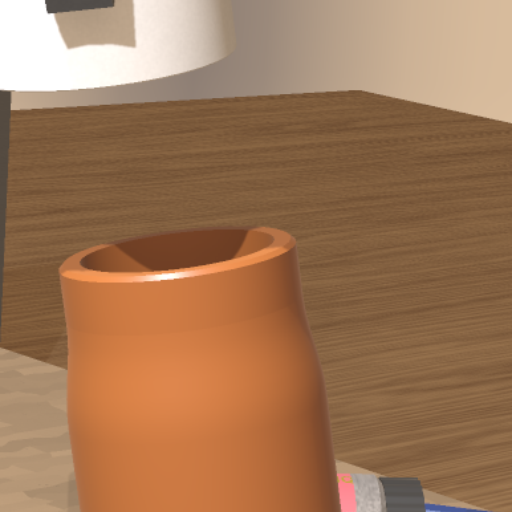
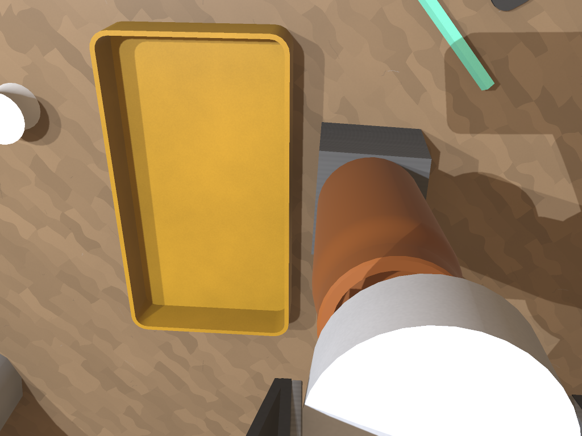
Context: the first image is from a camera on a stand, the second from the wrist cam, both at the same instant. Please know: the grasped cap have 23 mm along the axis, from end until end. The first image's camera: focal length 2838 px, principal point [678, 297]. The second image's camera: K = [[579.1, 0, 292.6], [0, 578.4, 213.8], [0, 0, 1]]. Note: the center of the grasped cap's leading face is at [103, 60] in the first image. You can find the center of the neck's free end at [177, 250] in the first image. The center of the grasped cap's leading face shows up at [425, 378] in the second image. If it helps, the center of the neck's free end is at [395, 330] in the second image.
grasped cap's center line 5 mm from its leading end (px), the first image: [99, 35]
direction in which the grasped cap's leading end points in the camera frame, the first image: [0.08, 0.95, 0.30]
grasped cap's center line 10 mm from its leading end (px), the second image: [429, 405]
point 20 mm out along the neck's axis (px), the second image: [404, 368]
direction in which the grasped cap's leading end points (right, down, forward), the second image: [0.14, -0.30, 0.94]
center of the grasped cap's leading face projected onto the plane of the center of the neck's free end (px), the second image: [404, 301]
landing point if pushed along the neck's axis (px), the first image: [129, 254]
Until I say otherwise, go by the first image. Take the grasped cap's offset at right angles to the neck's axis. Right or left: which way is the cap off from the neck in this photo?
It's off to the left.
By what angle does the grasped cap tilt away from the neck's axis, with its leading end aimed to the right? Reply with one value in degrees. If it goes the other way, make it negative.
+0.2
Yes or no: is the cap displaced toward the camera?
No
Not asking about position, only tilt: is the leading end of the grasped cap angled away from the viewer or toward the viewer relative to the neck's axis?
away
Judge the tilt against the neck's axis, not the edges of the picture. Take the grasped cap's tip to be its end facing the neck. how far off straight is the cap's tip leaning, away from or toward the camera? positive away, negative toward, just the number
+4.4°
